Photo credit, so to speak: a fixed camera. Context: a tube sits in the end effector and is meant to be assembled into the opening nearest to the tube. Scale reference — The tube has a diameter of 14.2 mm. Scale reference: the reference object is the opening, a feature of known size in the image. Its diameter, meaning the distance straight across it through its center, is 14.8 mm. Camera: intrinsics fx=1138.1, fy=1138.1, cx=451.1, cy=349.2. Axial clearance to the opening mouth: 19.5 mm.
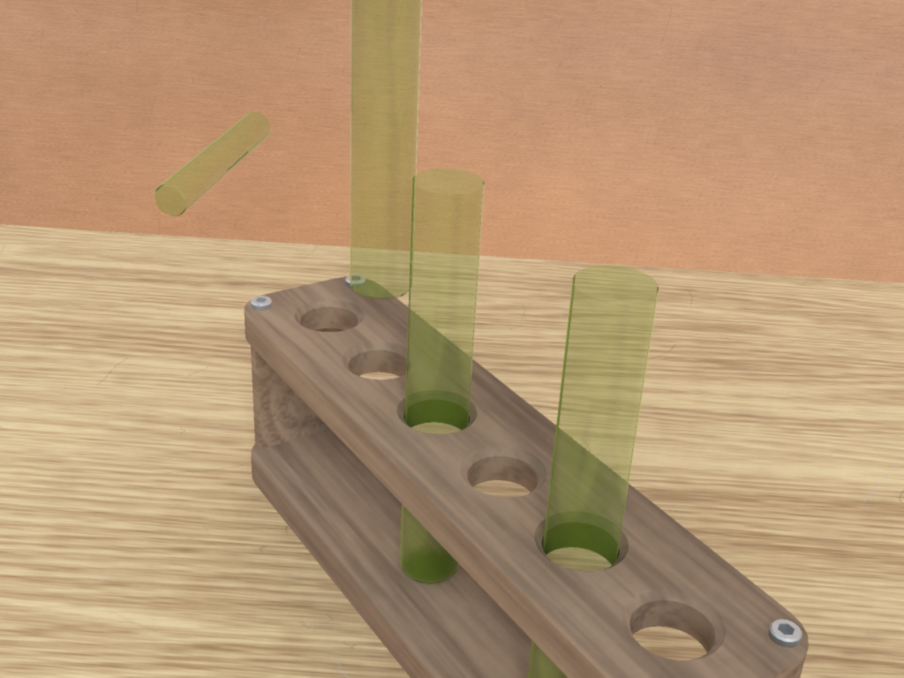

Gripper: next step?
It's lined up and straight, so push it straight in.

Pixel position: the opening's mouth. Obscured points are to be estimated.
(379, 359)

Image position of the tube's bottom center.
(381, 287)

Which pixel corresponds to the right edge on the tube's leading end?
(409, 287)

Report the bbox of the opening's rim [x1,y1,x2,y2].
[348, 344, 410, 375]

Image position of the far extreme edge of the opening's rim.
(379, 344)

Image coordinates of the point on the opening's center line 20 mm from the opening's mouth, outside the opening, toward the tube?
(381, 284)

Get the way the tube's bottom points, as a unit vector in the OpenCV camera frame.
[-0.05, 0.87, 0.49]

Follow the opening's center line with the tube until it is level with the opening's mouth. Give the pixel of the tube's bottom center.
(379, 360)

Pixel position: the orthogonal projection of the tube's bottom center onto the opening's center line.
(381, 286)
